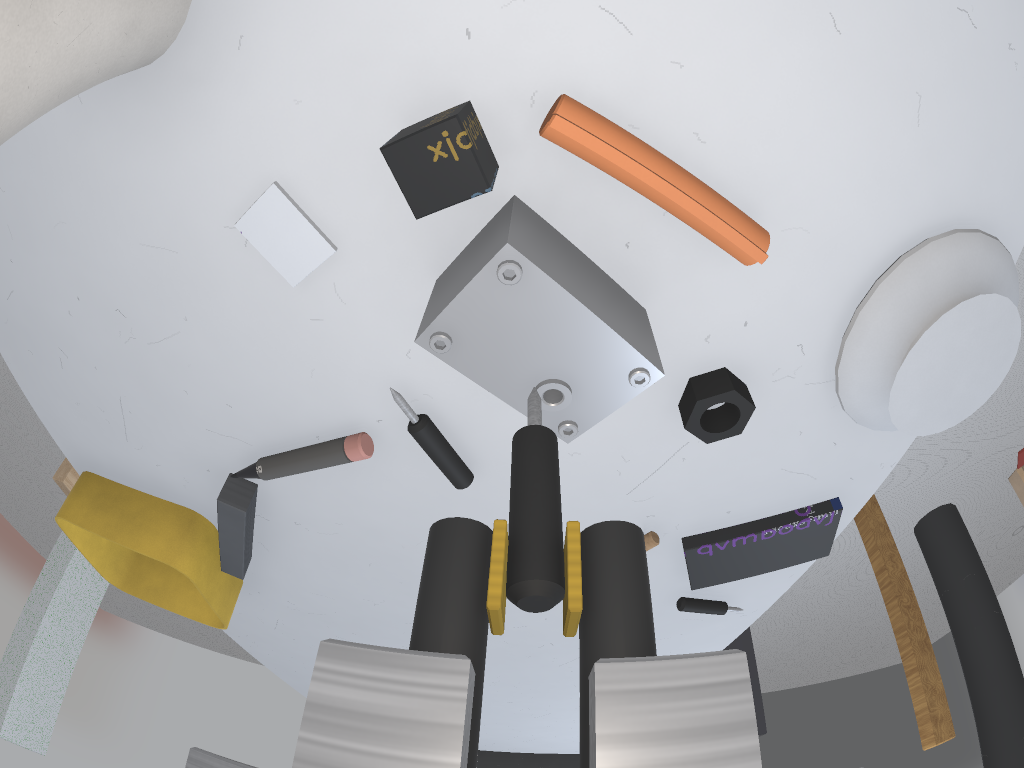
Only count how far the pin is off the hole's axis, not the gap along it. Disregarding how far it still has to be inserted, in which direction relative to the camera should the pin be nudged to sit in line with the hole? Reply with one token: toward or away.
away
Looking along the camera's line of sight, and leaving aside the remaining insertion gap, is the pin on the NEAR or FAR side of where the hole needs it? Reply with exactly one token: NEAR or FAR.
NEAR
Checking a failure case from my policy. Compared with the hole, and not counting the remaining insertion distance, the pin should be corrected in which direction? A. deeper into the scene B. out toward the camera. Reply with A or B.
A
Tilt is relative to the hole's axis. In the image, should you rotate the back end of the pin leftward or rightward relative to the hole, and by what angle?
Leftward, 2°
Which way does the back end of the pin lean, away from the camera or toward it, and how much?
Toward the camera, 5 degrees.
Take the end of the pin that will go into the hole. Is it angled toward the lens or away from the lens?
Away from the lens
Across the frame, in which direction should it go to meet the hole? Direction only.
right
